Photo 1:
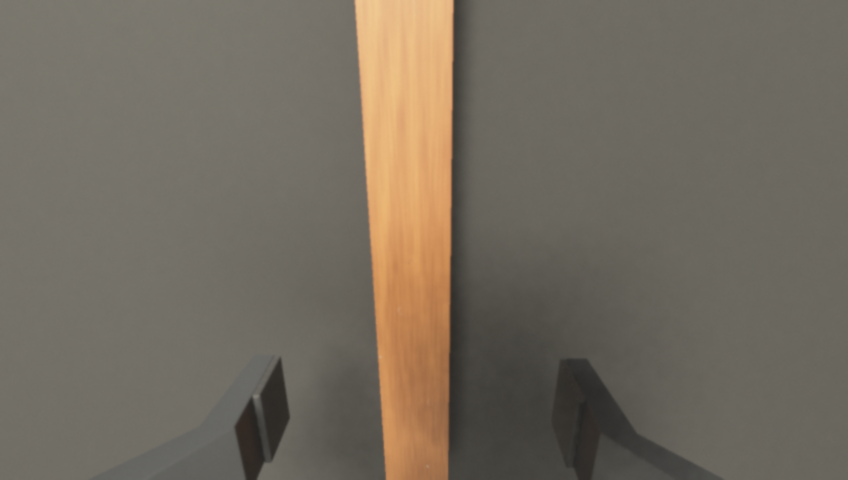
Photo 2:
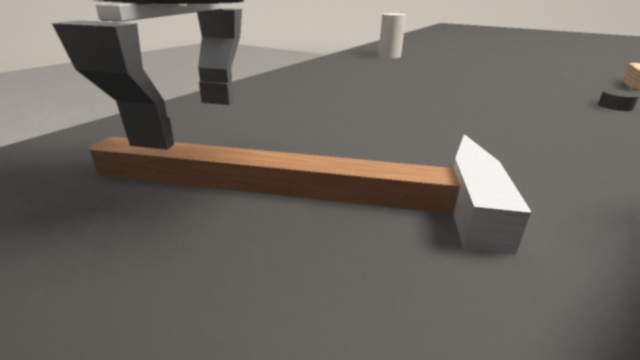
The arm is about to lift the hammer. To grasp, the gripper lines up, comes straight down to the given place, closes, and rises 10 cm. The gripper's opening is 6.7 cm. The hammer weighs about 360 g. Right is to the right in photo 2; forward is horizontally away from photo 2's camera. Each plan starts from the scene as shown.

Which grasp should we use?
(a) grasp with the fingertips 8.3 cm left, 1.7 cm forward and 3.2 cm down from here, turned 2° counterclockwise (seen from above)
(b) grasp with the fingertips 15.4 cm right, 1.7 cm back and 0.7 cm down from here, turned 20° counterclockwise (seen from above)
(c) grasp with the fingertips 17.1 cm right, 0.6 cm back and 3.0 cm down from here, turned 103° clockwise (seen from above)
(c)
